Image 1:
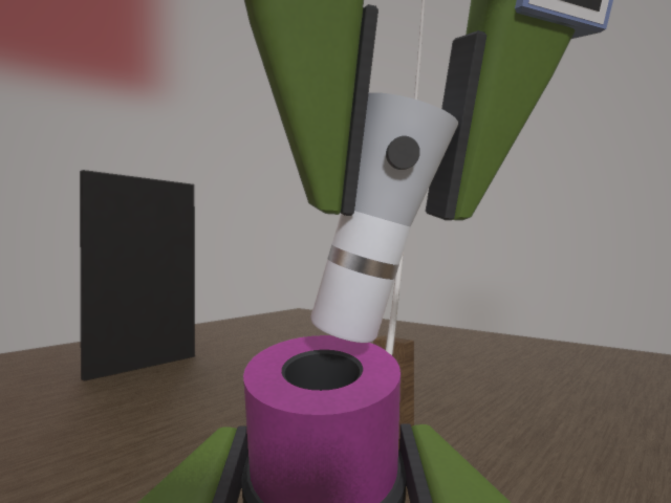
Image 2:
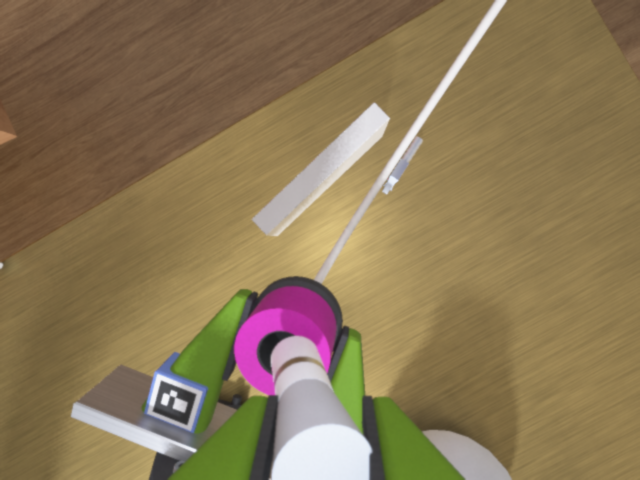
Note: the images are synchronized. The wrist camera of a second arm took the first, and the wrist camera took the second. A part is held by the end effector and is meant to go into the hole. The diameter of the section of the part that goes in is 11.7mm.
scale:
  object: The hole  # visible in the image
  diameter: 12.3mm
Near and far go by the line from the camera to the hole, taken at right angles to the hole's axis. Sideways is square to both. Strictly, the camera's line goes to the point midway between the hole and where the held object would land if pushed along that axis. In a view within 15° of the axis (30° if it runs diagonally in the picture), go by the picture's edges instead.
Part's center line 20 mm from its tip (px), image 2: (307, 405)
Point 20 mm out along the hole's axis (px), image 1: (320, 249)
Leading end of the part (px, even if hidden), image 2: (294, 357)
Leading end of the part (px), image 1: (342, 328)
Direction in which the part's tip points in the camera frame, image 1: [-0.28, 0.95, 0.11]
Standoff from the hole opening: 5.3 mm
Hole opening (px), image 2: (281, 354)
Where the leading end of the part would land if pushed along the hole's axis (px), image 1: (343, 357)
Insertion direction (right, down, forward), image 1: [0.01, 0.97, 0.23]
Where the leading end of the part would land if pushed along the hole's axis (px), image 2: (298, 347)

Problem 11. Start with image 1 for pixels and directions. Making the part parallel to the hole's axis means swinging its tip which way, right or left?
Right

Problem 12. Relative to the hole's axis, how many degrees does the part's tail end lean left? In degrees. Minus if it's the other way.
-16.8
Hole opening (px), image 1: (322, 368)

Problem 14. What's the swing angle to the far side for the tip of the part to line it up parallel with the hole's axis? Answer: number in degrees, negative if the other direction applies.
6.5

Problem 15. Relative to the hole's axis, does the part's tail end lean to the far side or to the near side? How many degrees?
6.5° to the far side
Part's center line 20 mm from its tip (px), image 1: (377, 215)

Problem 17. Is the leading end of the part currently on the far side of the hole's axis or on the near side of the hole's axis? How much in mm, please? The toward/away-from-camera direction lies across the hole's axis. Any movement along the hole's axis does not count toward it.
3.7 mm to the far side
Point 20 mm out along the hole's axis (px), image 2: (260, 400)

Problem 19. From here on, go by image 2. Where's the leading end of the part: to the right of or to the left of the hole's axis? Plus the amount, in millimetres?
3.3 mm right

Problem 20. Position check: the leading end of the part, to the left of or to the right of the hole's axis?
Right

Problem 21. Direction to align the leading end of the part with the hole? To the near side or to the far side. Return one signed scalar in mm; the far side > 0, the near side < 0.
3.9

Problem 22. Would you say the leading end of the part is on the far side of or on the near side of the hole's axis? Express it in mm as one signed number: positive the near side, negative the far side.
3.9
